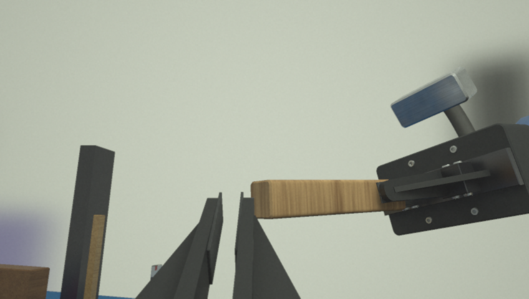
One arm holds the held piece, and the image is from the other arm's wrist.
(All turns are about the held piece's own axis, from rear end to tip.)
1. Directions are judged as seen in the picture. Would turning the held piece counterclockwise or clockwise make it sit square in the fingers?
Counterclockwise

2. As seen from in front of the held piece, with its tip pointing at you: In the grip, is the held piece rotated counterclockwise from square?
No
